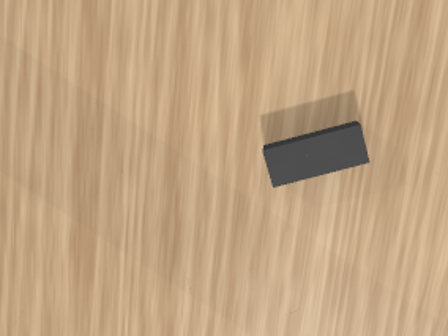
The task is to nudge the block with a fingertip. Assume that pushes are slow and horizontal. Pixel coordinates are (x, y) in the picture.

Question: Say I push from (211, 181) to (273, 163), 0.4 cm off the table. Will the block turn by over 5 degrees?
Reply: No.
